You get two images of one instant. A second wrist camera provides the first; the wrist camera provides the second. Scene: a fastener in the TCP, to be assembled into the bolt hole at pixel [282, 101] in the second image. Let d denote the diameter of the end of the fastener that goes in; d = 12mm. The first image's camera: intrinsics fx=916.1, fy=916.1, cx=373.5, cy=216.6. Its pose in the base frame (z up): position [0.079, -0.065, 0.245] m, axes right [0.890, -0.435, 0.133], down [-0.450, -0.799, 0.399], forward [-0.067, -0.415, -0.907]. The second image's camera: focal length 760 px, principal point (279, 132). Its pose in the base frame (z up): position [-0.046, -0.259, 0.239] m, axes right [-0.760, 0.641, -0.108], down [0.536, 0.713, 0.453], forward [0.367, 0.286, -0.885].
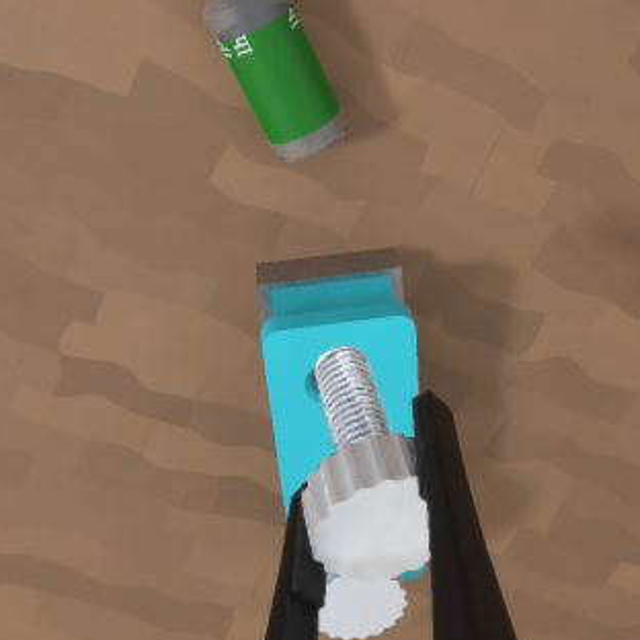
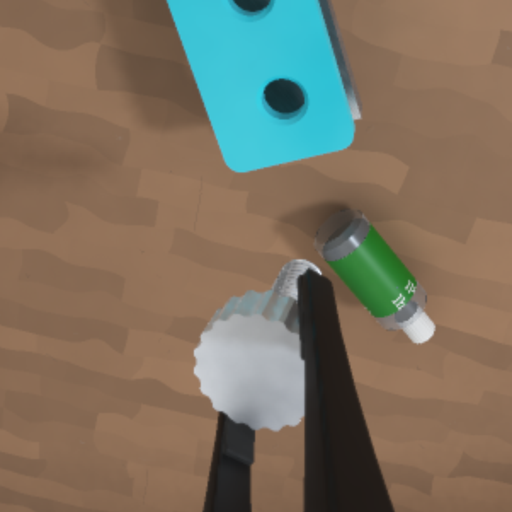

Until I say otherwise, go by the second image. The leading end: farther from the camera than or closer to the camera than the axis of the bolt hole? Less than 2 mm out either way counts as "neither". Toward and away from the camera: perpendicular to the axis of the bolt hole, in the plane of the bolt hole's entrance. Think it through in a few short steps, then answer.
The second image: leading end at (302, 278), bolt hole at (282, 101)
The first image: leading end at (340, 364), bolt hole at (333, 382)
Let g be the gap along the axis, d the offset away from the second image's camera, and s the offset to the right in the second image
s ≈ 18.0 mm
In the second image it looks 42.2 mm out along the axis: 0.37 g + 0.92 d - 0.1 s = 42.2
In the first image it looks -3.6 mm out along the axis: 0.63 g - 0.65 d - 0.42 s = -3.6
Solving: g = 39.3 mm, d = 32.0 mm
Final answer: farther

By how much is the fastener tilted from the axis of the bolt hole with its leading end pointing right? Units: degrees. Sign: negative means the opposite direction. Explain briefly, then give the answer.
Leading end at (302, 278)
30 mm back along its center line: (272, 339)
If it were straight, that would be at (288, 351)
The difference has a component of 18.1 px left
At about 4.35 px/mm, that's 18.1 / 4.35 = 4.2 mm
Its tail end leans asin(4.2 / 30) = 8° that way, so its leading end points right
Final answer: 8

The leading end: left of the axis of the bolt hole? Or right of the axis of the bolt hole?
right

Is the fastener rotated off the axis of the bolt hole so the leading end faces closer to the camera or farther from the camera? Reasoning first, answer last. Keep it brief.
If it were straight, the fastener would be seen about 34° from end-on
It's seen about 31° from end-on
Its tail end leans 34 - 31 = 3° closer to the camera, so its leading end points farther from the camera
Final answer: farther
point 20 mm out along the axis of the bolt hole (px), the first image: (341, 432)
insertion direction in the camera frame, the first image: [-0.14, -0.47, 0.87]
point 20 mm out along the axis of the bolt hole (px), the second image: (272, 126)
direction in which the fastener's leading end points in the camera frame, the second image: [0.25, -0.29, 0.92]
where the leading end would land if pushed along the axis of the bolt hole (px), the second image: (315, 207)
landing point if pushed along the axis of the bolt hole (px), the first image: (324, 269)
